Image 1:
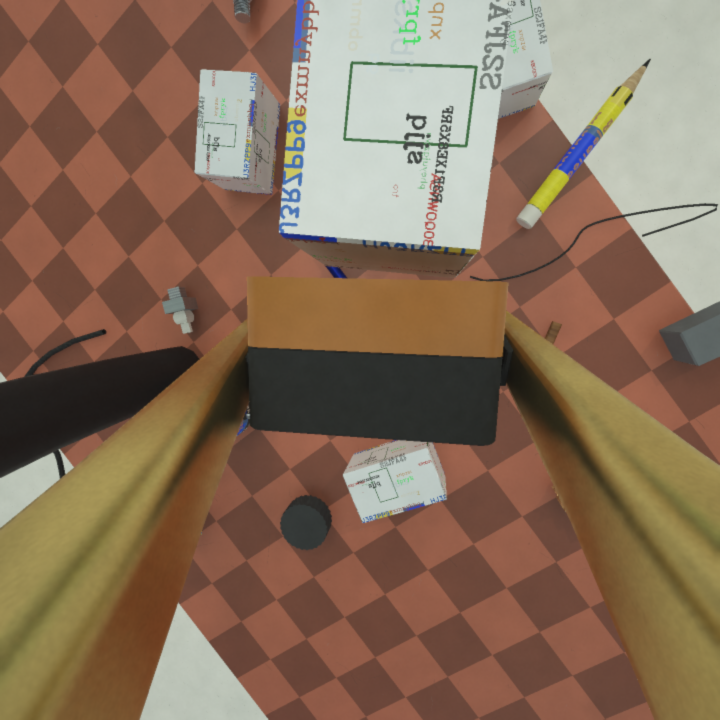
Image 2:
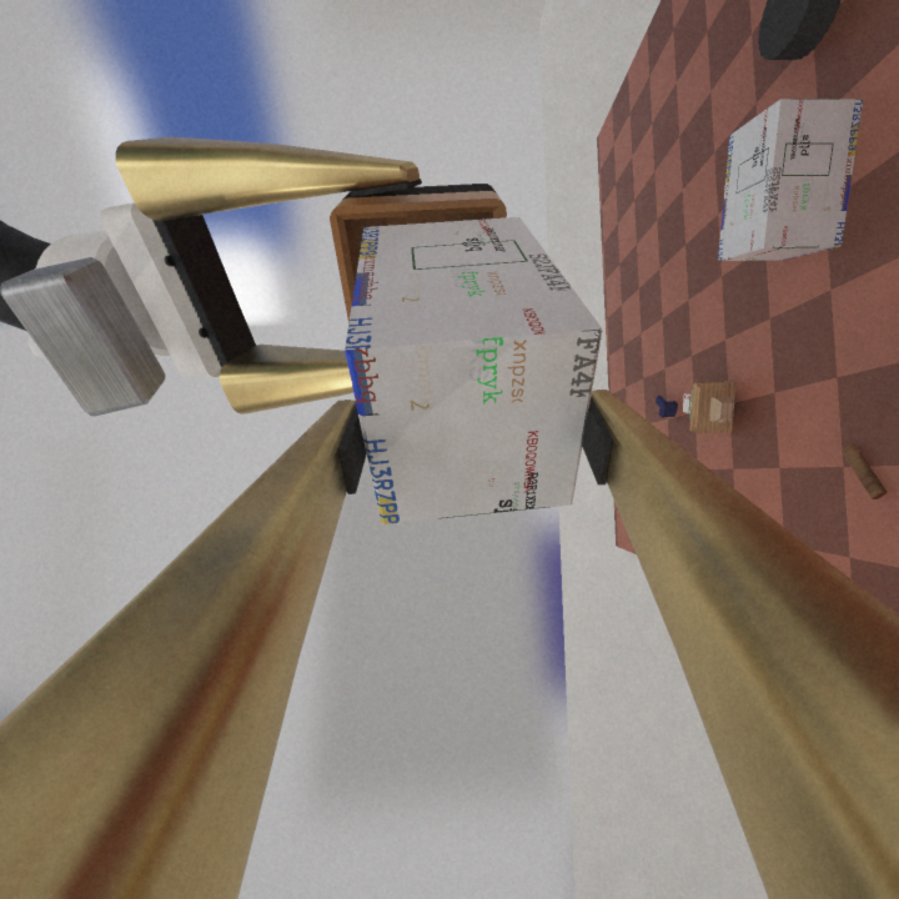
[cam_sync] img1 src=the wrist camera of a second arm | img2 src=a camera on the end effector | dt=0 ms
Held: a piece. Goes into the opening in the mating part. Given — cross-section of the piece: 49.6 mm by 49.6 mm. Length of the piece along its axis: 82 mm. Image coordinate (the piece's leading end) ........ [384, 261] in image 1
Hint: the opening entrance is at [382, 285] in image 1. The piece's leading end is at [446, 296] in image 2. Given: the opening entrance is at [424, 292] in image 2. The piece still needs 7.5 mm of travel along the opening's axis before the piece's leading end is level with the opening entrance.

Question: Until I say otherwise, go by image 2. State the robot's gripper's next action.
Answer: Tilt the piece's back end 4° left and 4° closer to the camera, pivoting on its tip. Shift the piece 7.7 mm left and 0.9 mm farther from the camera. Then slide it straight in.
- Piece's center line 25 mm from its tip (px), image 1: [393, 177]
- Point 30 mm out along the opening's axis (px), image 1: [386, 175]
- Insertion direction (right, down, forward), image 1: [-0.03, 0.99, 0.15]
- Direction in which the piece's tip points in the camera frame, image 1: [-0.11, 0.99, 0.11]
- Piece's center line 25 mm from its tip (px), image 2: [453, 328]
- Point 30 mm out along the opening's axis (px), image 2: [423, 323]
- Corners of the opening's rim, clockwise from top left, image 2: [343, 220], [493, 212], [493, 352], [366, 359]
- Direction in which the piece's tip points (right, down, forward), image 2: [-0.11, -0.64, 0.76]
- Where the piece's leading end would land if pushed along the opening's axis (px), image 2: [445, 289]
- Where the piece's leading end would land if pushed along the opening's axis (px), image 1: [383, 286]
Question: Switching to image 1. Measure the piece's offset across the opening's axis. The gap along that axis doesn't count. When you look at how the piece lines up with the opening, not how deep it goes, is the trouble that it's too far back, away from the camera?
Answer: Yes
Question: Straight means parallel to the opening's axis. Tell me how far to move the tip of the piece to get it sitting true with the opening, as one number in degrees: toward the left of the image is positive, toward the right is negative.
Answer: -4°
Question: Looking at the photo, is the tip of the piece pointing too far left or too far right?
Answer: It's pointing too far left.
